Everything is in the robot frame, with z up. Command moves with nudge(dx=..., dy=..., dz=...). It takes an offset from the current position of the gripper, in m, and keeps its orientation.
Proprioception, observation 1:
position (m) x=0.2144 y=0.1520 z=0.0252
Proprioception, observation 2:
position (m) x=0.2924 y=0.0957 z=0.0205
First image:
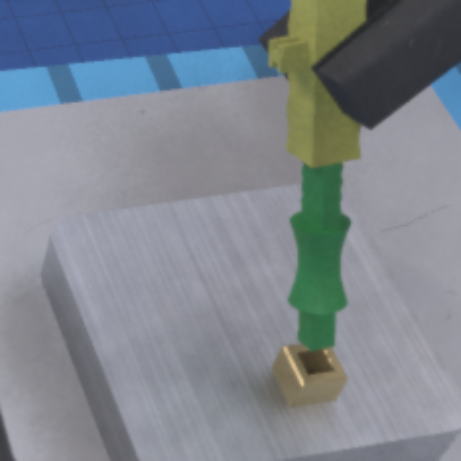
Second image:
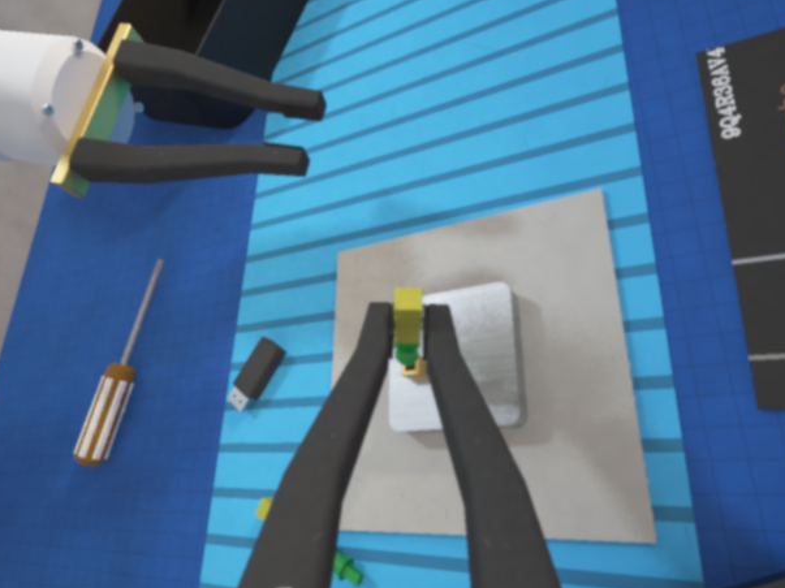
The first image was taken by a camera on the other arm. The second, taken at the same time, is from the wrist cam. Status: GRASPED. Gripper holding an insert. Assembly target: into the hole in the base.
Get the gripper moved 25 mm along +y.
nudge(dx=0.0000, dy=0.0250, dz=0.0000)
